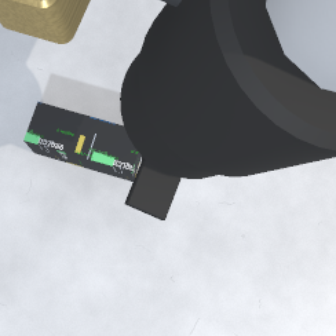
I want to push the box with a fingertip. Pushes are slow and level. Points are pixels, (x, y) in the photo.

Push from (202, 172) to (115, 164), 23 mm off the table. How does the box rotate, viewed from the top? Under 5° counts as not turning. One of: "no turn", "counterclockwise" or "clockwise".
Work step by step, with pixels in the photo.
In the photo, it goes mostly left.
The center of mass is at (87, 142).
The push's line passes below the center of mass.
Pushing left, below the center of mass, turns it clockwise.
Answer: clockwise
